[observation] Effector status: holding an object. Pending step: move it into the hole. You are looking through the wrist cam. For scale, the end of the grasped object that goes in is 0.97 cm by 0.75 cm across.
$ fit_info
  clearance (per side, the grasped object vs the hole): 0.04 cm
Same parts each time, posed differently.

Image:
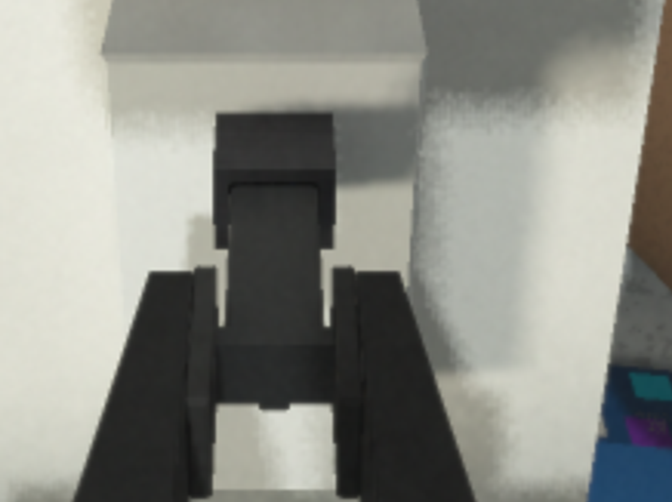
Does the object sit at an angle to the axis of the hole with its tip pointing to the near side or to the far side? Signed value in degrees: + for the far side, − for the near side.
0
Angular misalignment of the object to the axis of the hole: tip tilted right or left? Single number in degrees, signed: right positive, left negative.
0
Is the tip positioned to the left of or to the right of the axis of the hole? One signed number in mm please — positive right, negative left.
0
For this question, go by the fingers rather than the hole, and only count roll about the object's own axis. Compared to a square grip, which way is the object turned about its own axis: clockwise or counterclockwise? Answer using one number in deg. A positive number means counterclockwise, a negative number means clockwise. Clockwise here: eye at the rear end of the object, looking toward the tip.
0
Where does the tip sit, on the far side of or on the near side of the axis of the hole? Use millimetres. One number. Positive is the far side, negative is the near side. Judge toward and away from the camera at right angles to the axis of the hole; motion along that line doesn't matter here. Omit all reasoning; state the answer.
0

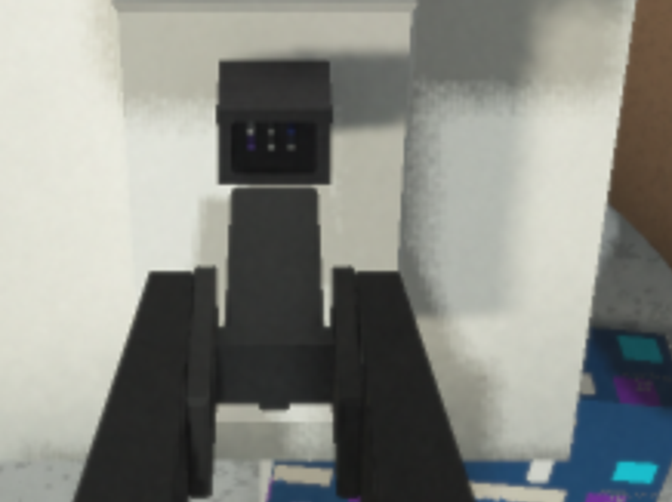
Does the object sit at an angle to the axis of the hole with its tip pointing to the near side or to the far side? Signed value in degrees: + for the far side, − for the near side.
0
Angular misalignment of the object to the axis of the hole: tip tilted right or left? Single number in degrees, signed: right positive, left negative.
0
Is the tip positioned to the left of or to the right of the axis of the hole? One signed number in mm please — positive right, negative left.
0
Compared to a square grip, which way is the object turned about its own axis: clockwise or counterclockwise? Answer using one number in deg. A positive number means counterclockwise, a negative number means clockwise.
0
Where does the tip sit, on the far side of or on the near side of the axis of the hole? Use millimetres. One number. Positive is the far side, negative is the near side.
0

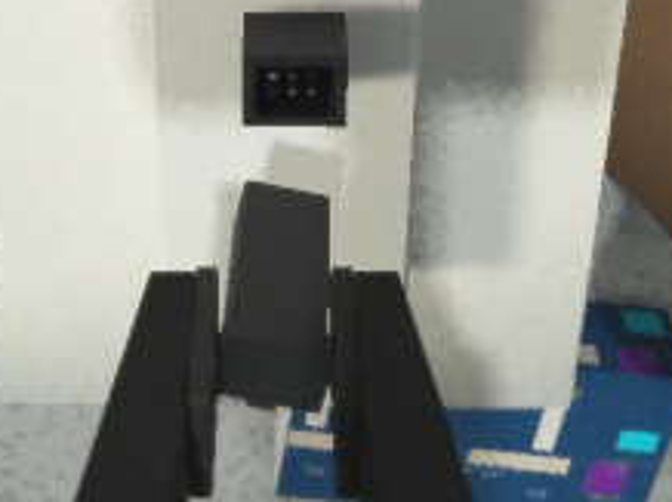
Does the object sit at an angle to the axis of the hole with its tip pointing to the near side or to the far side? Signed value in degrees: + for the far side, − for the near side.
0
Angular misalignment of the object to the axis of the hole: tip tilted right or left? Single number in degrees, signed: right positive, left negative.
2
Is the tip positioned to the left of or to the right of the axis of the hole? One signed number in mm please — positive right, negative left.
-2
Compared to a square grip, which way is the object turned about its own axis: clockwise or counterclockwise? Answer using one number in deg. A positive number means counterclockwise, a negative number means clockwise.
-12
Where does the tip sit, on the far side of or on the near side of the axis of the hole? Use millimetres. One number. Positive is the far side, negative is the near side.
-2

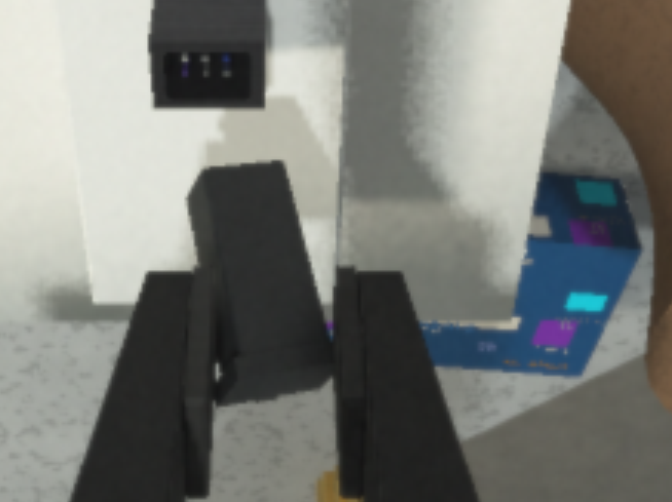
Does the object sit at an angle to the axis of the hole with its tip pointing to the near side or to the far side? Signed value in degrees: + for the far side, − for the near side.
-15
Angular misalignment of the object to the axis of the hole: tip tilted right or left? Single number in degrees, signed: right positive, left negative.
-15
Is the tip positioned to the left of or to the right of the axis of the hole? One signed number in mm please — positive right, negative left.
4
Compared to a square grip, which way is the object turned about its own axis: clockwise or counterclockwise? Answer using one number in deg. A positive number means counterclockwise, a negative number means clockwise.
-17
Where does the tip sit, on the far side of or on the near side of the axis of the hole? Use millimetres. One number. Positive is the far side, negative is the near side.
0

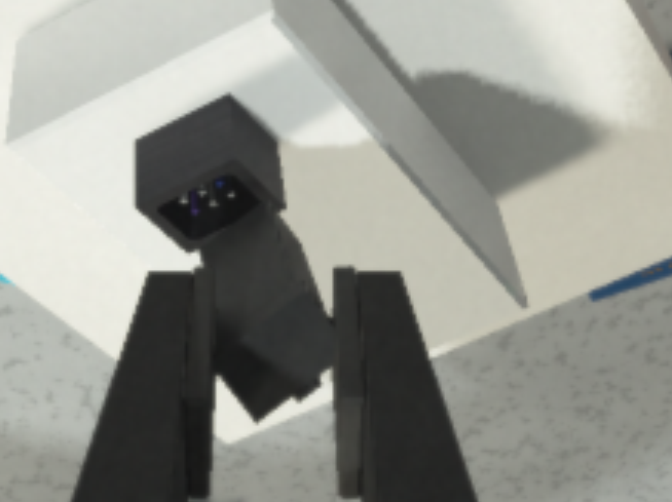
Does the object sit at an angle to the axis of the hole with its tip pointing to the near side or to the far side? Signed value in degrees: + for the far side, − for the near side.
28
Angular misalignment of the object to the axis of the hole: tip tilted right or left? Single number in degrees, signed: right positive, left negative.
-4
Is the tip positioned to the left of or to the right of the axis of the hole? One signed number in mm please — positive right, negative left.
4
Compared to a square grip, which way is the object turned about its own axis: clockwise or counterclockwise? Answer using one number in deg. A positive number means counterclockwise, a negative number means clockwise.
35
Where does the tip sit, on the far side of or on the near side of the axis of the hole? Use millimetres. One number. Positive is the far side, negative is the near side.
1
